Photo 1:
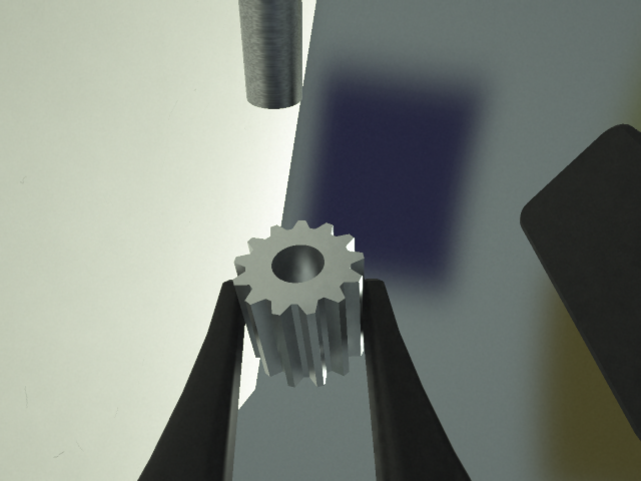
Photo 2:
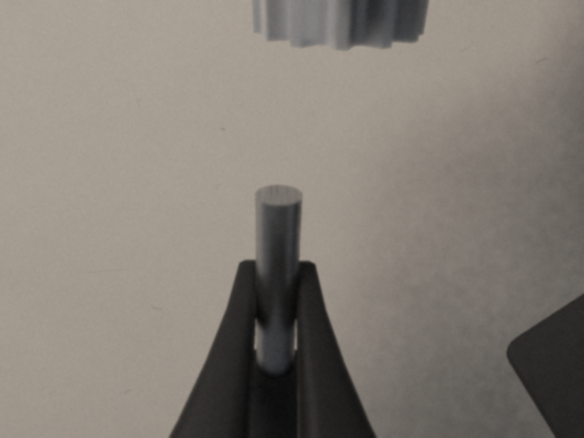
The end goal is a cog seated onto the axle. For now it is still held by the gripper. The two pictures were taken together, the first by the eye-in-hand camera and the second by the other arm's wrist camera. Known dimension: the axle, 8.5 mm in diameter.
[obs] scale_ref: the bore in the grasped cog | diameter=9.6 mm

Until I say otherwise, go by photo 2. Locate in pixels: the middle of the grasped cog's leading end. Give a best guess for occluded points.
(337, 30)
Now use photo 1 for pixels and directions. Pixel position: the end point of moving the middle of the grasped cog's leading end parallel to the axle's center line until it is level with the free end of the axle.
(295, 120)
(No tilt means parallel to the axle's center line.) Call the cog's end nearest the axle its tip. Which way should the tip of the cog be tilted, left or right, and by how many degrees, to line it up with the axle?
Right, 5 degrees
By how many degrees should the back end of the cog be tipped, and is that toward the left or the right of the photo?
5°, toward the left.
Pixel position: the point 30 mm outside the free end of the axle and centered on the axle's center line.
(281, 244)
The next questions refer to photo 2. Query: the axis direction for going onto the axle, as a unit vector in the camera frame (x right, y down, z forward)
[-0.03, 0.87, 0.48]
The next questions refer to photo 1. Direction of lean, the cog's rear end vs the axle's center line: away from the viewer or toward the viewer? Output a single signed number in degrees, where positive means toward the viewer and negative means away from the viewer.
-2
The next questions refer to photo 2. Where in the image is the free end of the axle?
(278, 194)
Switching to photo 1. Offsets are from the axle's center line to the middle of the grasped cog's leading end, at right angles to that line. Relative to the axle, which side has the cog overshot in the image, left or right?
Right
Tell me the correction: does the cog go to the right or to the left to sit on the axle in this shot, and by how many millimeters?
To the left, 3.0 millimeters
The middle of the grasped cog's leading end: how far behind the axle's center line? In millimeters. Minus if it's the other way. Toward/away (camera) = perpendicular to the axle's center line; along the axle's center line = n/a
-7.9
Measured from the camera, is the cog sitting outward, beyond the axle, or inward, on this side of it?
Inward
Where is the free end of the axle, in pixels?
(274, 97)
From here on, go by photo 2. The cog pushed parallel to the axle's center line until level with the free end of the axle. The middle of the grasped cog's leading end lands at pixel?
(323, 203)
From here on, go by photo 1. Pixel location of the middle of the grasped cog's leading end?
(297, 263)
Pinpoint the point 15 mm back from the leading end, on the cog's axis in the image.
(305, 315)
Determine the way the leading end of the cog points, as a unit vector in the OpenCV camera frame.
[-0.07, -0.73, -0.68]
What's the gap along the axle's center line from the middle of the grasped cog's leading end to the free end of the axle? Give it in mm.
27.6 mm
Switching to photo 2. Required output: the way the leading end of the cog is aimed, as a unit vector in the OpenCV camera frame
[0.00, 0.83, 0.56]
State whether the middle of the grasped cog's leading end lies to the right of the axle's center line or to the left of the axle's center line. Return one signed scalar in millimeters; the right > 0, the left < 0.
8.0
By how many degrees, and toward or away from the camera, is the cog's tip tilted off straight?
5 degrees, away from the camera.
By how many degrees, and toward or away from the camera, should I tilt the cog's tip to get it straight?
5 degrees, toward the camera.
